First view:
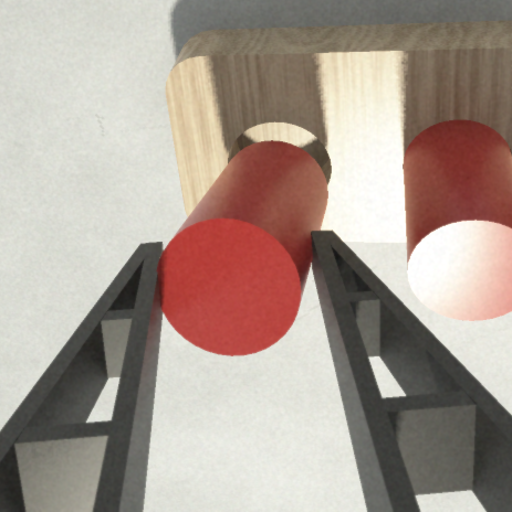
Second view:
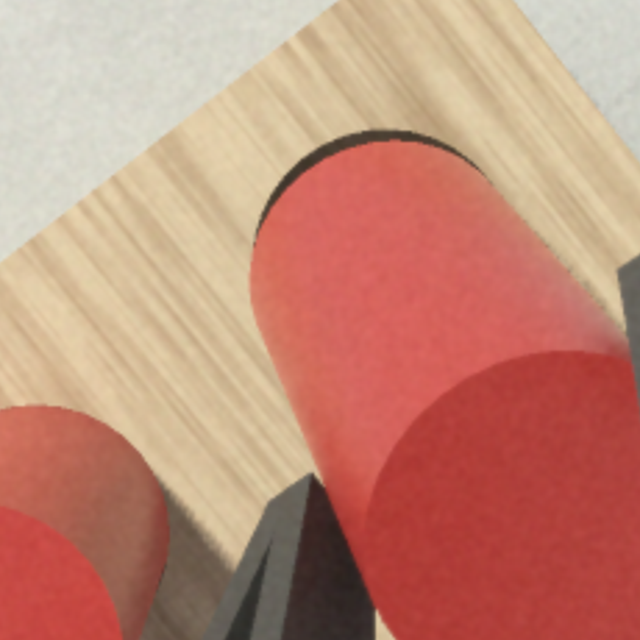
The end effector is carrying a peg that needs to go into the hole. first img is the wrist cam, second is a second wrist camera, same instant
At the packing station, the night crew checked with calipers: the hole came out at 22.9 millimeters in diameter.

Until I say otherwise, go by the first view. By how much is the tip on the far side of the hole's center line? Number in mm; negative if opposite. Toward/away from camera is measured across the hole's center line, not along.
+0.1
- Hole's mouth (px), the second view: [385, 260]

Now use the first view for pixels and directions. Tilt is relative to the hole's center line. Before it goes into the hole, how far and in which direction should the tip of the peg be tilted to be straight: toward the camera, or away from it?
16° toward the camera

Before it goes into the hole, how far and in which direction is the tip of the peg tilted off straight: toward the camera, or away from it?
16° away from the camera
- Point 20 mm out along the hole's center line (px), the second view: [389, 290]
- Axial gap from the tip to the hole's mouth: 9.6 mm
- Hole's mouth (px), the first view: [279, 167]
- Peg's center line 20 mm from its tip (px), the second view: [443, 363]
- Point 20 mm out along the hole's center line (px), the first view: [268, 222]
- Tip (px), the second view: [386, 273]
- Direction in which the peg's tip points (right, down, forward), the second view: [-0.30, -0.23, 0.93]
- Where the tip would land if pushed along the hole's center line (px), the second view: [384, 259]
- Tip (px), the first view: [274, 192]
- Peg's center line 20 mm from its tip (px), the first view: [257, 226]

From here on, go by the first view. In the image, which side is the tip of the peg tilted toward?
Right

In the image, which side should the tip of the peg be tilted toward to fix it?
Left

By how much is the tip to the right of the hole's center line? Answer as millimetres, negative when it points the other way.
0.0
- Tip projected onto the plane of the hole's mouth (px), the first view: [279, 167]

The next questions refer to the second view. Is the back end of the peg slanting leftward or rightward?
It slants rightward.

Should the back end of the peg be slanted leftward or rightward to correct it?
It should be slanted leftward.
